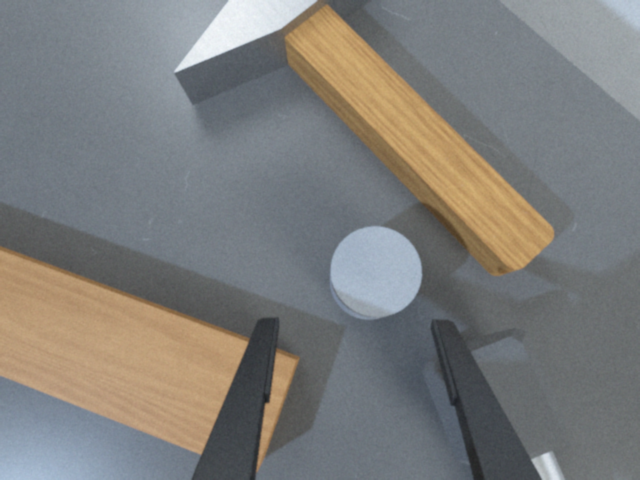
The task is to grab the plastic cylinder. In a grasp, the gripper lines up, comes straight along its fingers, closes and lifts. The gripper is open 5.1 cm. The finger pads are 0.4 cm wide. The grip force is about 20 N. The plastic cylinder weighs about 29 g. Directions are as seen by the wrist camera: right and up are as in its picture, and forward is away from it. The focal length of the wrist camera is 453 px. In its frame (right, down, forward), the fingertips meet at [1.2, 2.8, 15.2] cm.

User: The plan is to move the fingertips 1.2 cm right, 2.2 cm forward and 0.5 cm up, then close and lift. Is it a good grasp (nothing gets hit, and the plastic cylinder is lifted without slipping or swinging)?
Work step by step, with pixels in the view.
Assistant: Open fingertips: [316, 299] and [448, 300]
Their height above the table: 3.2 cm
Way in: clear.
The fingers overlap it by 0.5 cm from their tips.
They meet a corner or a slope.
That's too steep for friction to hold.
Answer: No

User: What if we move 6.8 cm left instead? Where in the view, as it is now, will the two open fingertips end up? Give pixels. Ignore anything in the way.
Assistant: [76, 321] and [227, 323]

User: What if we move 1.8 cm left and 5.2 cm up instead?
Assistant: [225, 167] and [376, 168]
